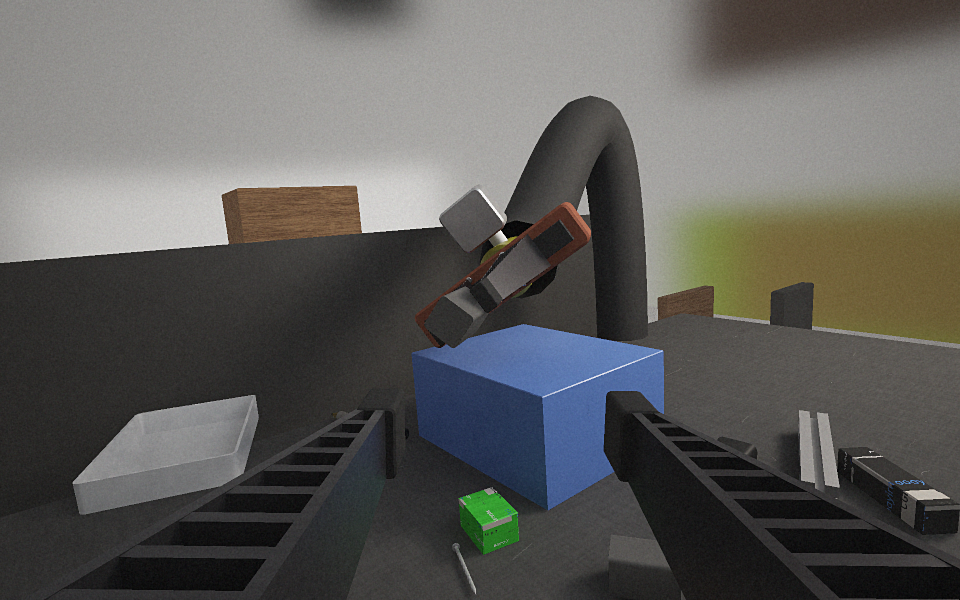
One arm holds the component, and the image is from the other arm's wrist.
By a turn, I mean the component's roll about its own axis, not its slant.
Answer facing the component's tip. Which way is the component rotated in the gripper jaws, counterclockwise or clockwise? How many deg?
Counterclockwise, 19°
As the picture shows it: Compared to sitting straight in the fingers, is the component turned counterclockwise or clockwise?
Counterclockwise
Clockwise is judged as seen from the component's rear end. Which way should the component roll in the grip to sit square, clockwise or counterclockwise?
Counterclockwise
